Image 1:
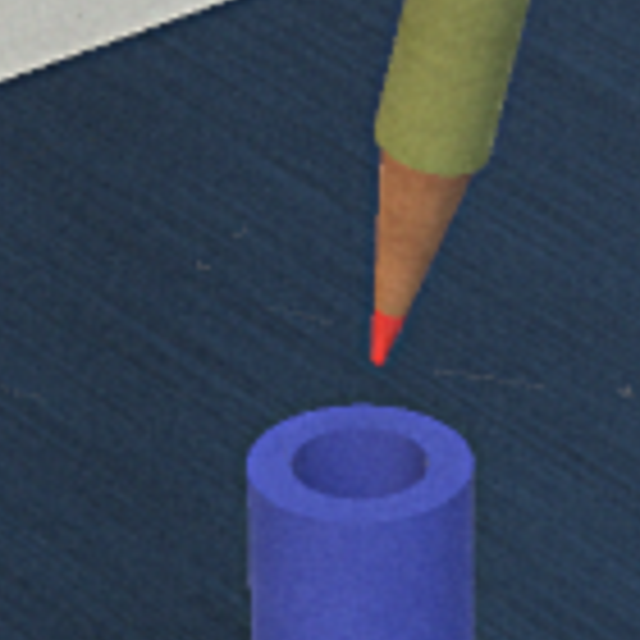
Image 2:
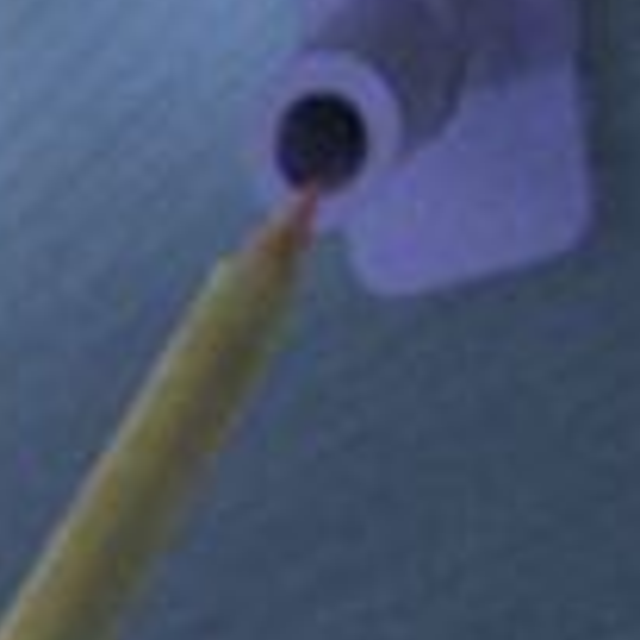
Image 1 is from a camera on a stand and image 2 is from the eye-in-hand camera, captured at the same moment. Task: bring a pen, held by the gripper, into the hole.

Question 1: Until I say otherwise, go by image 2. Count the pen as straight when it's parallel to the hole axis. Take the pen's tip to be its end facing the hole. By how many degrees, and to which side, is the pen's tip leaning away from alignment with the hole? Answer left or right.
3 degrees, right
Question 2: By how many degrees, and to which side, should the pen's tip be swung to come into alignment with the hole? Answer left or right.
3 degrees, left
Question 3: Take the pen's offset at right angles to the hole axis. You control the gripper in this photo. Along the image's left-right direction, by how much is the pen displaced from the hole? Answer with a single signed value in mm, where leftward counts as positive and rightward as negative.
-2.2 mm
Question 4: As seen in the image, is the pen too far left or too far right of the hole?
Too far right
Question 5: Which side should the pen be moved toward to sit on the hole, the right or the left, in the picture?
left
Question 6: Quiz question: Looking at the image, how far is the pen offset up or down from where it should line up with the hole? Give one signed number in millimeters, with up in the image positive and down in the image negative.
-1.4 mm
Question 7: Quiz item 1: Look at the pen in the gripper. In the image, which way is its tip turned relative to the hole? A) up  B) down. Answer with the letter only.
A
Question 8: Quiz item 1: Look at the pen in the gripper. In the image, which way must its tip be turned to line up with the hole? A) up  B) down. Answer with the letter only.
B
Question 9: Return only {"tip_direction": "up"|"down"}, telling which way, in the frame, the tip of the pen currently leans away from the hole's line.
{"tip_direction": "up"}
